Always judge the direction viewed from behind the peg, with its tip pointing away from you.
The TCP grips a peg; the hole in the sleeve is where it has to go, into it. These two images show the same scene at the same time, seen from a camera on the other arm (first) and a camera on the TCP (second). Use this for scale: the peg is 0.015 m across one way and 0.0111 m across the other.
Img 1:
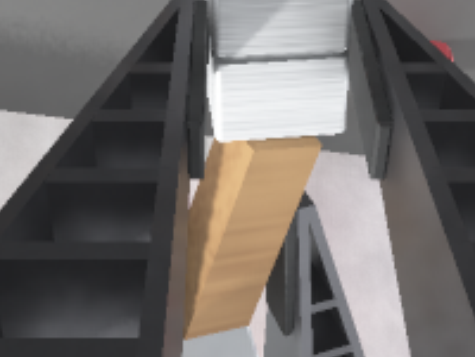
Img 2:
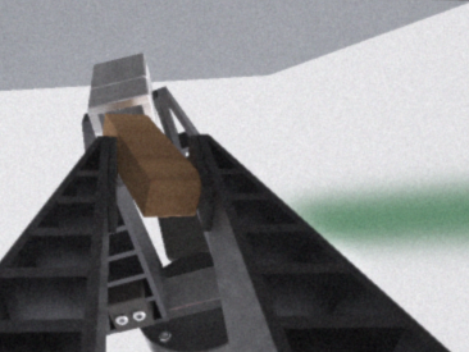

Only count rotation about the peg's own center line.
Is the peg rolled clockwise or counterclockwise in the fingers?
clockwise
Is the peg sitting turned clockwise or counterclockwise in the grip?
clockwise
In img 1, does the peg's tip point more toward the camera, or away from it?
toward
